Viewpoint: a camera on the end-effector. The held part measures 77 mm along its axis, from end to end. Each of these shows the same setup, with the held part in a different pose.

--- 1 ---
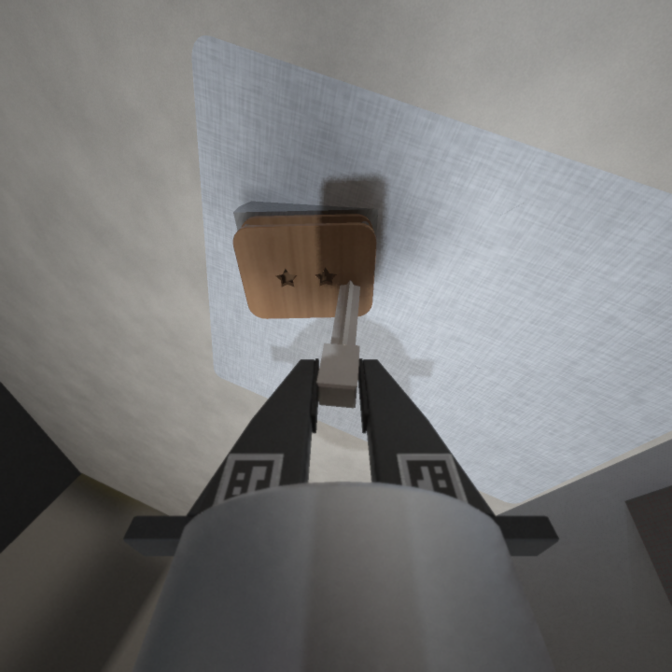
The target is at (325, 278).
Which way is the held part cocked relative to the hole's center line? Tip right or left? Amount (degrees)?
right, 7.1 degrees

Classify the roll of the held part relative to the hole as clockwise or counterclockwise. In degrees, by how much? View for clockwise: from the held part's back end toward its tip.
clockwise, 1.0 degrees

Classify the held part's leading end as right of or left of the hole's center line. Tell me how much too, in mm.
right, 14.4 mm
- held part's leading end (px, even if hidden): (350, 288)
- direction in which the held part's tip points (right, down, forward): [0.11, -0.71, 0.70]

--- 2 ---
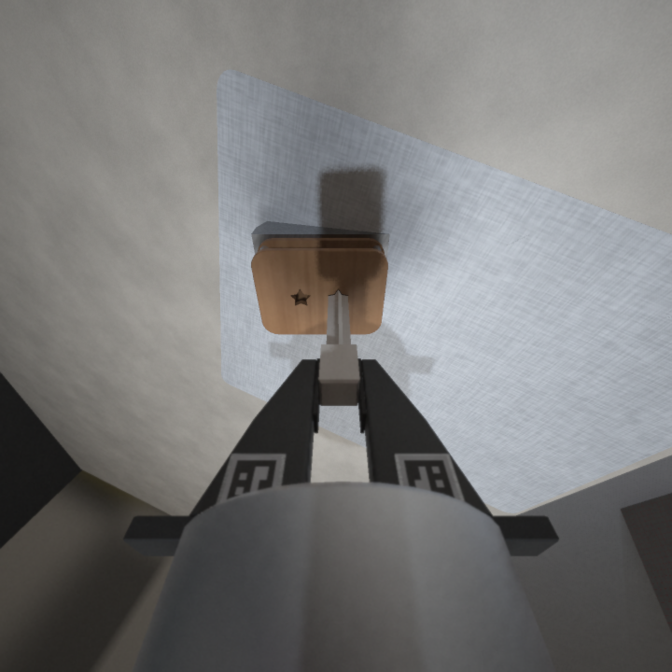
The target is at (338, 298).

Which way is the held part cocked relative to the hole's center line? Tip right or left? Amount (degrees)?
0.0 degrees

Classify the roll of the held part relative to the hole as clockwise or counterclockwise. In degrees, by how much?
0.0 degrees

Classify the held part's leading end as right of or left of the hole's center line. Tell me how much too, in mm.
0.0 mm
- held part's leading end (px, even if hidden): (338, 298)
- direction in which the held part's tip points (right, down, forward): [0.00, -0.62, 0.79]

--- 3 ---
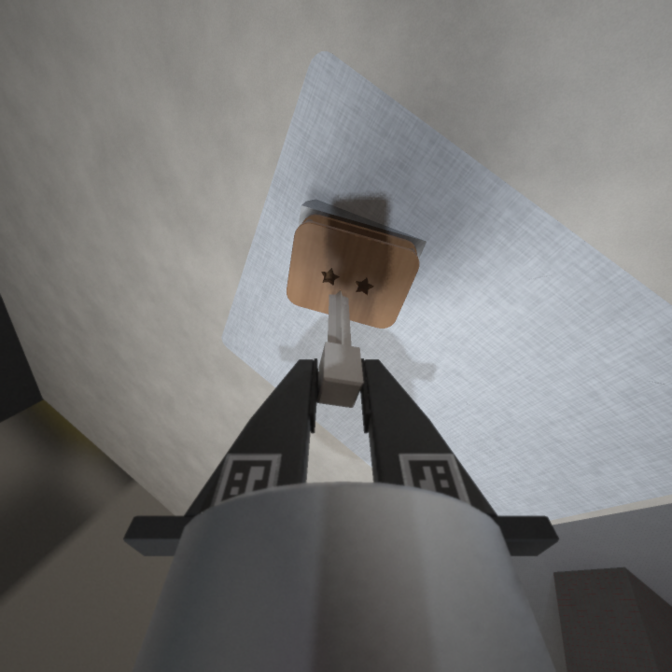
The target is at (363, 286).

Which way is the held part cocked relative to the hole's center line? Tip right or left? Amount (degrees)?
left, 8.0 degrees

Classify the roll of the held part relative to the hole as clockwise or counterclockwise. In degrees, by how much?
counterclockwise, 0.7 degrees

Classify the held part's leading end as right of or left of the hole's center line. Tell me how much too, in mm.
left, 14.8 mm
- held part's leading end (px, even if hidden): (338, 298)
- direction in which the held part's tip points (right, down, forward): [0.00, -0.62, 0.79]

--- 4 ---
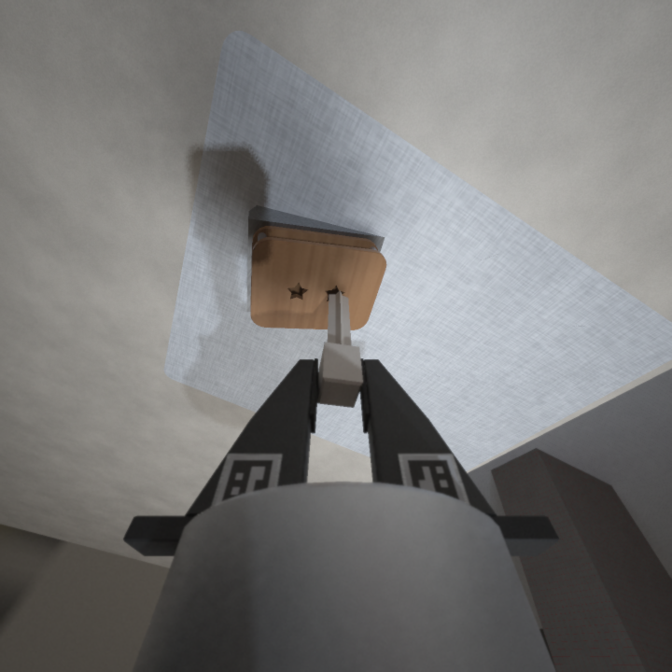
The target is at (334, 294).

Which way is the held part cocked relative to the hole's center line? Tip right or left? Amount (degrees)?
right, 10.2 degrees

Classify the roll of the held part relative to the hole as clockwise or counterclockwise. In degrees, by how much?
counterclockwise, 1.0 degrees

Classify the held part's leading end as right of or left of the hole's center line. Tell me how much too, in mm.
right, 1.4 mm
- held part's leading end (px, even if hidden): (338, 298)
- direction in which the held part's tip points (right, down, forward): [0.00, -0.62, 0.79]

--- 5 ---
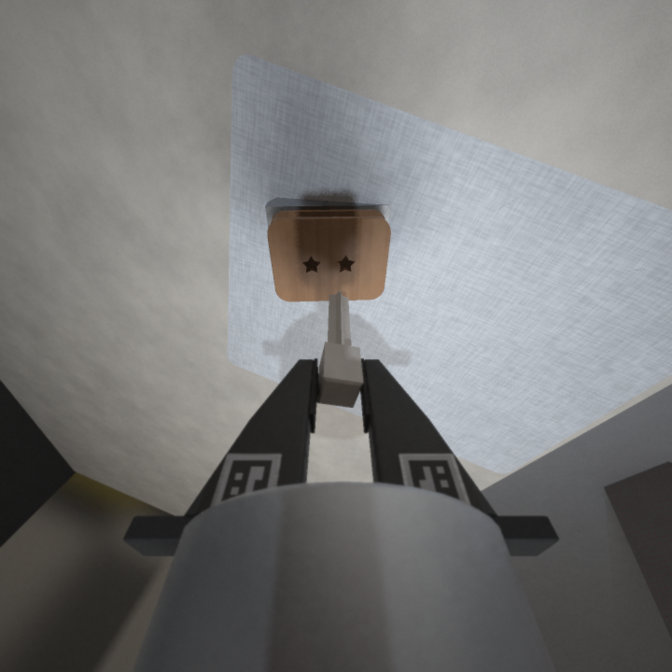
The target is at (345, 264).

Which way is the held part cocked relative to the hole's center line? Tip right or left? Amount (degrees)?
right, 2.7 degrees

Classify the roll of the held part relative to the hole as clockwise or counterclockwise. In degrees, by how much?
clockwise, 12.1 degrees

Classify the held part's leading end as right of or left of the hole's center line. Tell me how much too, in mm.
left, 7.9 mm
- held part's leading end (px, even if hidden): (338, 298)
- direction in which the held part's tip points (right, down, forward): [0.00, -0.62, 0.79]

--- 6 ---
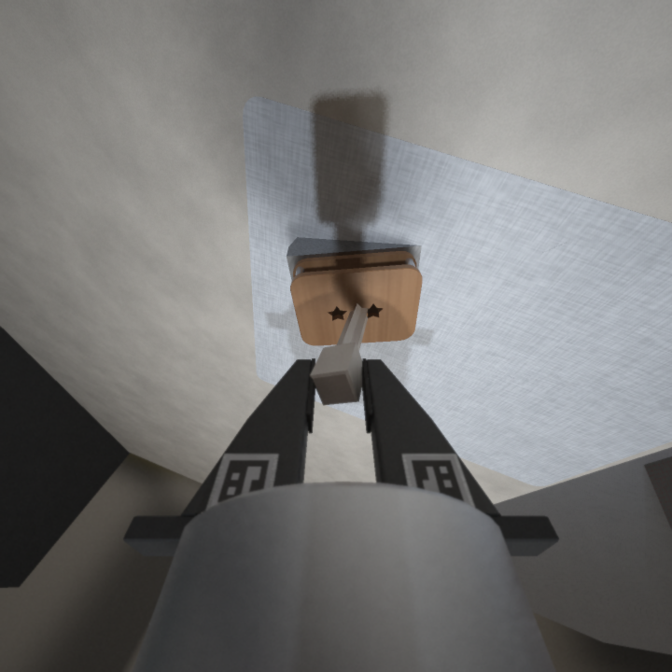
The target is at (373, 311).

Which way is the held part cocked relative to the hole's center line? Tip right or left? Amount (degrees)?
right, 9.8 degrees

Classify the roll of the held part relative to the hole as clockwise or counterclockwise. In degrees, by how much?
counterclockwise, 15.0 degrees

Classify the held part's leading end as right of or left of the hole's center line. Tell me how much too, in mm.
left, 8.4 mm
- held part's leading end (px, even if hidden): (360, 312)
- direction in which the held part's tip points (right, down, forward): [0.21, -0.48, 0.85]

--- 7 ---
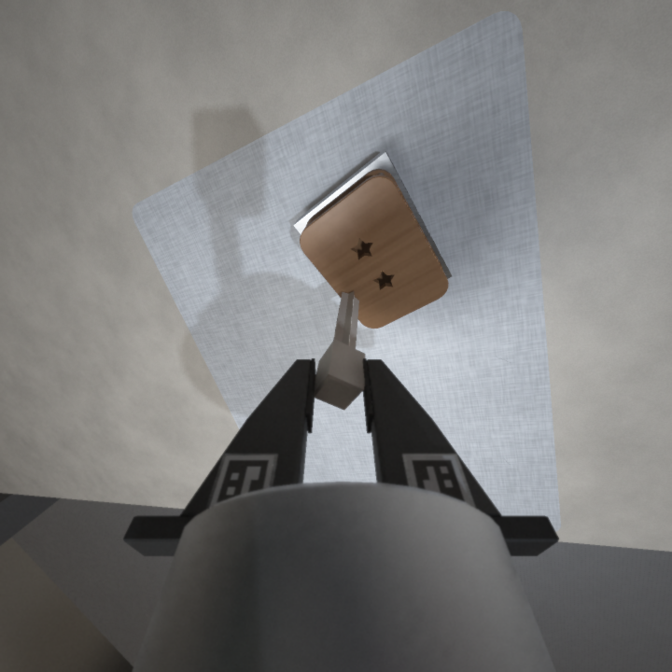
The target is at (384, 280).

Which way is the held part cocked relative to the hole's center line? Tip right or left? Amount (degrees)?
right, 0.5 degrees

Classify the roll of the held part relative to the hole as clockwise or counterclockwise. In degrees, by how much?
counterclockwise, 25.7 degrees

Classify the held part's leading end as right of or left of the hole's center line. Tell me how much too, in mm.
left, 21.0 mm
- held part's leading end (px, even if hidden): (349, 298)
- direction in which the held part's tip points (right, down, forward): [0.10, -0.62, 0.78]

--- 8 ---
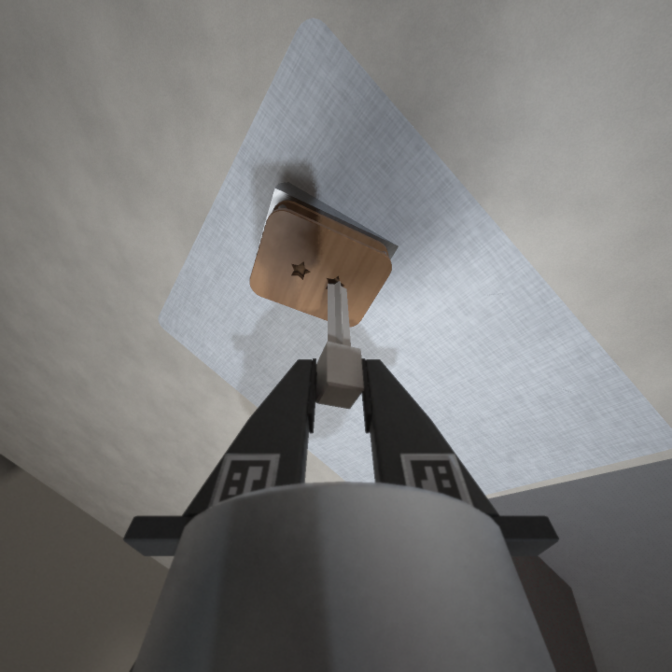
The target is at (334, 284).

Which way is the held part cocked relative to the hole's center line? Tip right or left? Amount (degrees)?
left, 1.5 degrees

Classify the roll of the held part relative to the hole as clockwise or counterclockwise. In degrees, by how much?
counterclockwise, 4.9 degrees

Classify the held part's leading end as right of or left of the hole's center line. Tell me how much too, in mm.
right, 1.2 mm
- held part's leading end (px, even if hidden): (336, 288)
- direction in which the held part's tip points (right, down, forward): [-0.02, -0.71, 0.71]
